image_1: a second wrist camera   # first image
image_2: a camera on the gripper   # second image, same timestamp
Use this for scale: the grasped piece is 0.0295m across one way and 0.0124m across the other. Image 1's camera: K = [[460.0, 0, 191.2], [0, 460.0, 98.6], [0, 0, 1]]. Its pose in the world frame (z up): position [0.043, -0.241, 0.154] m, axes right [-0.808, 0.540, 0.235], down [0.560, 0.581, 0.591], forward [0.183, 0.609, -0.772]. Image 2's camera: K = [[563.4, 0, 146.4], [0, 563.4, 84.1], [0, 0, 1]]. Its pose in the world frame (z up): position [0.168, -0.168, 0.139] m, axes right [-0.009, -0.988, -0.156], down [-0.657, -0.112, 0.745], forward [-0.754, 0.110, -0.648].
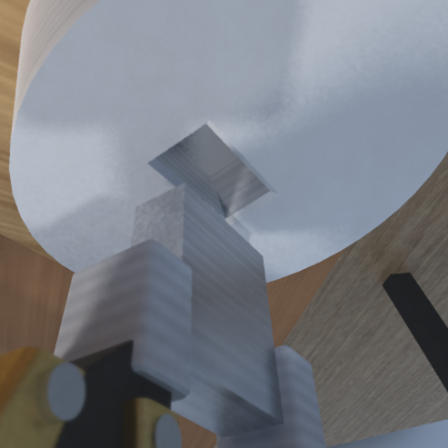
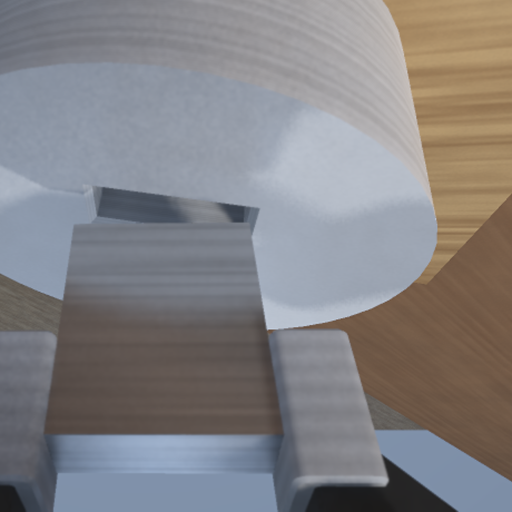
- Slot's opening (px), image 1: (218, 180)
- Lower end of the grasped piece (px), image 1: (202, 232)
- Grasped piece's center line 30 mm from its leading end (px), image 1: (203, 386)
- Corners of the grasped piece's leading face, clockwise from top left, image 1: (136, 206), (184, 182), (262, 255), (217, 273)
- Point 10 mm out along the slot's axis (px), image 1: (232, 214)
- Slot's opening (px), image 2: (168, 216)
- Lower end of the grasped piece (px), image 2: (161, 245)
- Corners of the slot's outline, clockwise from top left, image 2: (89, 188), (251, 210), (242, 243), (95, 222)
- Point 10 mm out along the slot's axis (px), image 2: (161, 265)
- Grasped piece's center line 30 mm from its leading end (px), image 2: (163, 434)
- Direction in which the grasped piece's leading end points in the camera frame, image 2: [0.01, -0.60, 0.80]
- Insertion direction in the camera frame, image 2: [0.16, -0.75, 0.65]
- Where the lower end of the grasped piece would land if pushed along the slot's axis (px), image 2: (169, 197)
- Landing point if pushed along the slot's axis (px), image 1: (191, 197)
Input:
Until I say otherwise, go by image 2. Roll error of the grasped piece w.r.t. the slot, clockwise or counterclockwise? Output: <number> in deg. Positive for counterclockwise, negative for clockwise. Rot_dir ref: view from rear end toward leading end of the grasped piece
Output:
2
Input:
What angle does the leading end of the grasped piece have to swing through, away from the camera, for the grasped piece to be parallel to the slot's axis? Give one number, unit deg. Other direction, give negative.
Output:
-12
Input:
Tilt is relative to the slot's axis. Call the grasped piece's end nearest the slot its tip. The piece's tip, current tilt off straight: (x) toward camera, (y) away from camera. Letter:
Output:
y
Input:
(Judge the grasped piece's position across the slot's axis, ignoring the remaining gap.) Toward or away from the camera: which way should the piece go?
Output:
Away from the camera
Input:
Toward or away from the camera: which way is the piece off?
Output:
Toward the camera
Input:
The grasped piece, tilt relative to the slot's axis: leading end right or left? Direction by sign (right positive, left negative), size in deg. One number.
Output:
-8
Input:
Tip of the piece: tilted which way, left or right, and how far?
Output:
8° to the left
